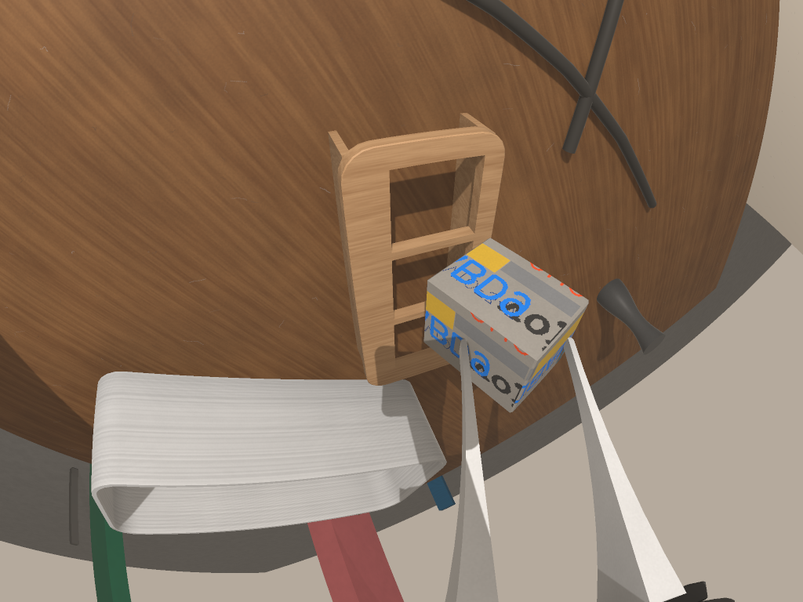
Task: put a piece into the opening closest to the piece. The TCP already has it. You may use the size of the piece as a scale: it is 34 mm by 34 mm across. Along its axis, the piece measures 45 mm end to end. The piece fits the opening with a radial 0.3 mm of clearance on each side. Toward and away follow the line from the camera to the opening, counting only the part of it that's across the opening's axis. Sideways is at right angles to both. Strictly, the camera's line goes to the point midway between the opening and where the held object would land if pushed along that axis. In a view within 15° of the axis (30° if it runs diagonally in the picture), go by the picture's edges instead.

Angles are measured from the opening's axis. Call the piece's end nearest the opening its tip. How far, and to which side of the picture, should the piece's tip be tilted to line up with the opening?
20° to the right
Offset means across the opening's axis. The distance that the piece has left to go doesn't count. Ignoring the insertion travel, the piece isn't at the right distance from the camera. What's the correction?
Move it farther from the camera.
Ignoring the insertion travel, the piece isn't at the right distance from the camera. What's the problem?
It's too close to the camera.
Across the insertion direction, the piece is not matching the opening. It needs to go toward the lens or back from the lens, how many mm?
Back from the lens, 5.3 mm.
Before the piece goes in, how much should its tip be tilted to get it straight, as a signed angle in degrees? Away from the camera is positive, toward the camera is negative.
+10°
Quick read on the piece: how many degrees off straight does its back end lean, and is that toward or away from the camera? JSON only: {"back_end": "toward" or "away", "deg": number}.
{"back_end": "away", "deg": 10}
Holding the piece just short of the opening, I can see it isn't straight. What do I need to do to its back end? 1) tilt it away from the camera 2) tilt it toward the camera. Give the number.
2
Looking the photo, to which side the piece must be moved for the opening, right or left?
Left
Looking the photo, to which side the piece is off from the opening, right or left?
Right
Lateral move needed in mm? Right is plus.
-6.2 mm
